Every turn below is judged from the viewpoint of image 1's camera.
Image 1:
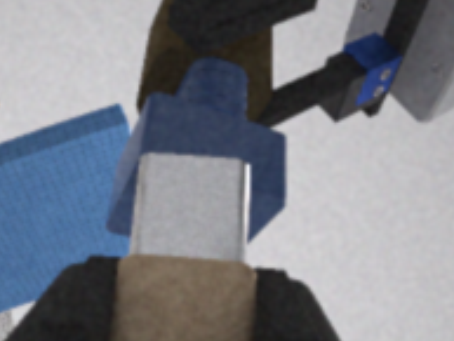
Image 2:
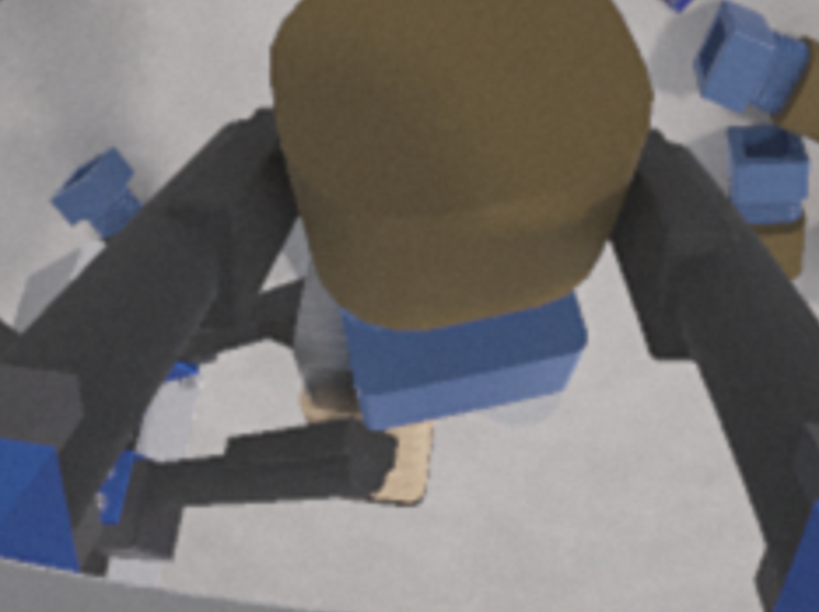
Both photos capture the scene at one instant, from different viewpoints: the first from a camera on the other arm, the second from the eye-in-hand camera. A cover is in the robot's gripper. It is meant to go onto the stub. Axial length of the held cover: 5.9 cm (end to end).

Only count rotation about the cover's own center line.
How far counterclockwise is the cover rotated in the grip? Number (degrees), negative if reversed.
-16
